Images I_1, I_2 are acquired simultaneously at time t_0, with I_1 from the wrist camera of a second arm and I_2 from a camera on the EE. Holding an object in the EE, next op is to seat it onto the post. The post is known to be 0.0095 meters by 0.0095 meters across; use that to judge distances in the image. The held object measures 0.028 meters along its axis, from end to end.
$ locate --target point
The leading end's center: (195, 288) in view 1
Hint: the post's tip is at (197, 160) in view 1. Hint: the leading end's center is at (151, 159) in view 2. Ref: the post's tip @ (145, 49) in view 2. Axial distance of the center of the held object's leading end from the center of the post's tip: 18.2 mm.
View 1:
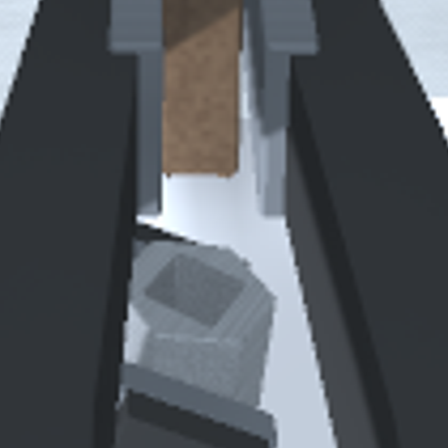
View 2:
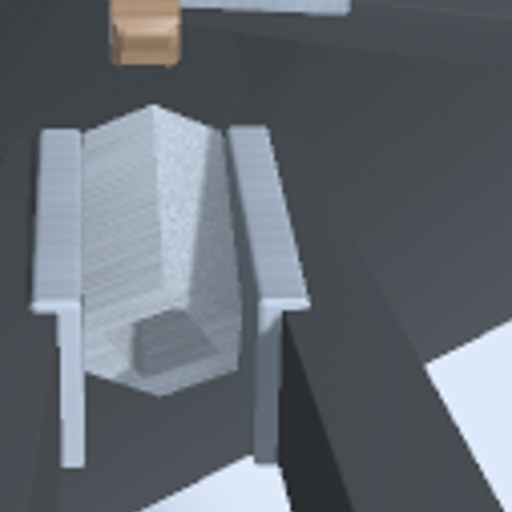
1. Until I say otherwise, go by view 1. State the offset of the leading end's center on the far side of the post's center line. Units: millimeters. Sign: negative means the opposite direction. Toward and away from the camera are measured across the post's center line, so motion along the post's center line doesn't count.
0
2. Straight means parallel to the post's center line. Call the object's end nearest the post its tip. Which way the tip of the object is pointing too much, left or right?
It points too much to the right.
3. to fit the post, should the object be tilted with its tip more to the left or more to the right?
left
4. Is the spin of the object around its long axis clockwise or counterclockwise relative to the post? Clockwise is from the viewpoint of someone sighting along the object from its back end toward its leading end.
counterclockwise
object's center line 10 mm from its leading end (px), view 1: (185, 355)
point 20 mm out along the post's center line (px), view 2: (151, 170)
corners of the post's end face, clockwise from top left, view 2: (116, 31), (174, 30), (173, 67), (116, 68)
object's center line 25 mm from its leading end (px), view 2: (160, 322)
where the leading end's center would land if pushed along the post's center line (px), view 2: (145, 49)
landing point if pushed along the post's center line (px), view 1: (197, 160)
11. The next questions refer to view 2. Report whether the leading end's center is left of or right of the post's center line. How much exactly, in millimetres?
0 mm
